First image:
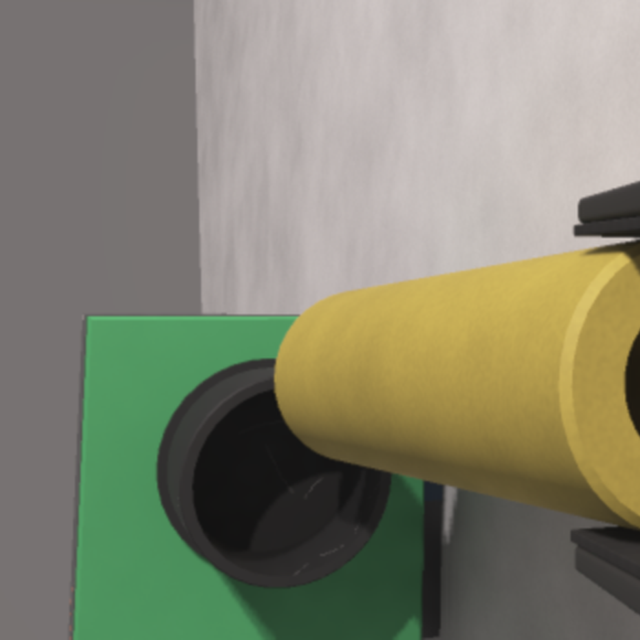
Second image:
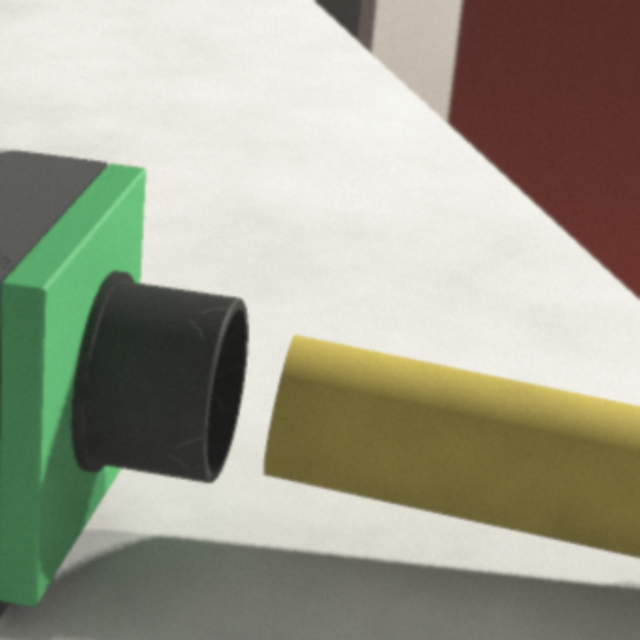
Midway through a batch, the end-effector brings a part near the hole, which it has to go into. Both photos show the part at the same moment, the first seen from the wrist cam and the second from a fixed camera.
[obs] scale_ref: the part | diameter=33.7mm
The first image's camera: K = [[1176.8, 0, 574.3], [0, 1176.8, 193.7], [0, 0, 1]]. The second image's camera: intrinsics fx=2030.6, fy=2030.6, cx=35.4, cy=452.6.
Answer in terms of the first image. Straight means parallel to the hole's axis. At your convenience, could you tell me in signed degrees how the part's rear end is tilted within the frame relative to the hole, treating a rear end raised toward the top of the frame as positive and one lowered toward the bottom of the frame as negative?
+3°

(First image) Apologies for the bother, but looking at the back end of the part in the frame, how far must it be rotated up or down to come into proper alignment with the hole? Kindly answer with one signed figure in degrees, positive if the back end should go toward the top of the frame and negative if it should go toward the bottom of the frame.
-3°

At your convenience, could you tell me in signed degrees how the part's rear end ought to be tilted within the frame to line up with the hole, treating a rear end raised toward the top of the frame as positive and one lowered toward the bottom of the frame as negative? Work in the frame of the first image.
-3°

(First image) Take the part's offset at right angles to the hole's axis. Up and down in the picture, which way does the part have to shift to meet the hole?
Down

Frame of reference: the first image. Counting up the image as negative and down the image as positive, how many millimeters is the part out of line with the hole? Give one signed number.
-21 mm

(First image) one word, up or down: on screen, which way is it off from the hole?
up

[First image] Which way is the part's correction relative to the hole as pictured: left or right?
Left

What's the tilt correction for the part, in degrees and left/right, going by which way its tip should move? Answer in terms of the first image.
5° right
